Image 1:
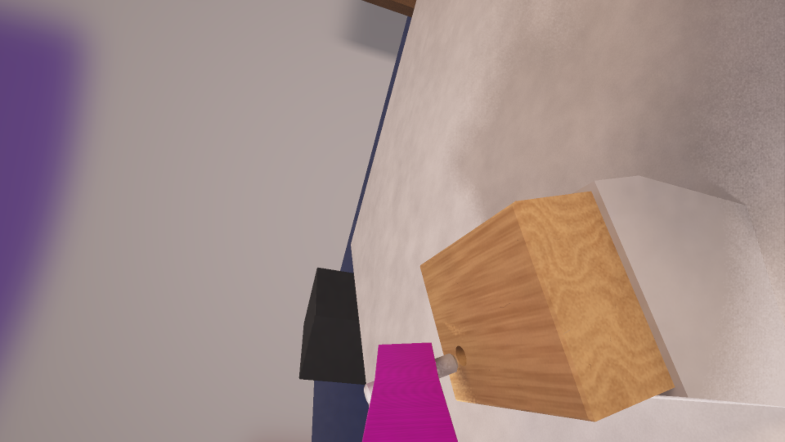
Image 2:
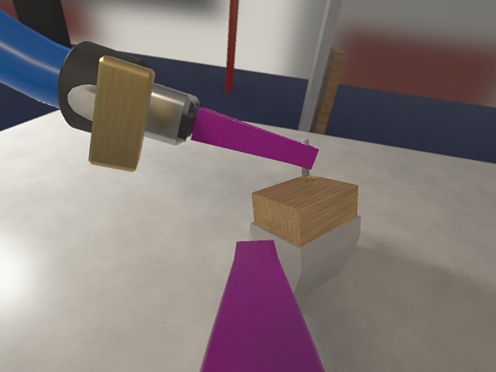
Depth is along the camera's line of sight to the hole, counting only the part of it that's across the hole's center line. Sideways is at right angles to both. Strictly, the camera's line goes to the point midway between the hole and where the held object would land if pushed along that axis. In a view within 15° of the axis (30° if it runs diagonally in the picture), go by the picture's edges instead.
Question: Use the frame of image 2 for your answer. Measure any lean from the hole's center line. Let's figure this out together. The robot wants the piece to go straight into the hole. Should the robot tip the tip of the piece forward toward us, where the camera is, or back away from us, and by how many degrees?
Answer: Back away from us, 6.2 degrees.
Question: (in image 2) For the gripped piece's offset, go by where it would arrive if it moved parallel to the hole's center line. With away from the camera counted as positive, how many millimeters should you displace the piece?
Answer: 3.0 mm
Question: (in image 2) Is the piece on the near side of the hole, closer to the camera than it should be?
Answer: Yes
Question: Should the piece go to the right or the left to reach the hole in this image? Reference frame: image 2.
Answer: The right
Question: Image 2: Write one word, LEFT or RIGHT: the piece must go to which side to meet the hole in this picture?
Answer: RIGHT
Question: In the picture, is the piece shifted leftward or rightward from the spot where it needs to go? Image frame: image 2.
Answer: It's shifted leftward.
